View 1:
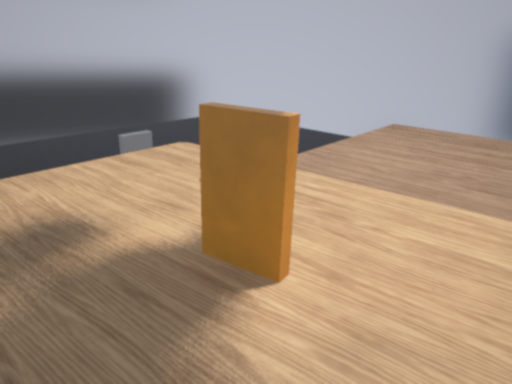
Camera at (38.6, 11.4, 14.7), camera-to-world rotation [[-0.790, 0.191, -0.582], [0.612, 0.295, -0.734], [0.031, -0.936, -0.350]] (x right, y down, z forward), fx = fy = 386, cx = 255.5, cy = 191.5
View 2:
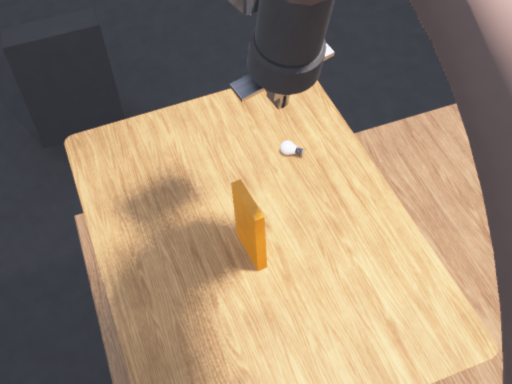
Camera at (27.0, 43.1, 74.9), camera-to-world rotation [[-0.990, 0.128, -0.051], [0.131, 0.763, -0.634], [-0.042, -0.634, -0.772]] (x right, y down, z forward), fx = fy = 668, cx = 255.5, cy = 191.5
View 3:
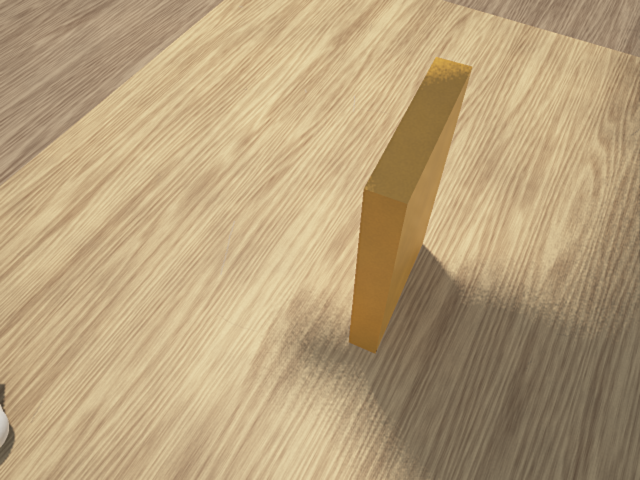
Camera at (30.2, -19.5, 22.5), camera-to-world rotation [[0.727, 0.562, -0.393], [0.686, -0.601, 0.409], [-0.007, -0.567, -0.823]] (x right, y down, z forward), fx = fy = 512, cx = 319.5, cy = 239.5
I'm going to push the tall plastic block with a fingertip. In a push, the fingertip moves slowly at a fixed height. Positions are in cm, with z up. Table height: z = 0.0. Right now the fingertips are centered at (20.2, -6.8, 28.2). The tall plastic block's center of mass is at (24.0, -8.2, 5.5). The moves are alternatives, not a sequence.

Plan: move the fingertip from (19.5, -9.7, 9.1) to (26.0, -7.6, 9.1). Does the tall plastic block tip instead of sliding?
Yes.

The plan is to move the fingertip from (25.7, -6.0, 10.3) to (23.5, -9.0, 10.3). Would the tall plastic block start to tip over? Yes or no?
Yes

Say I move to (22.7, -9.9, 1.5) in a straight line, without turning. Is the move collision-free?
No.
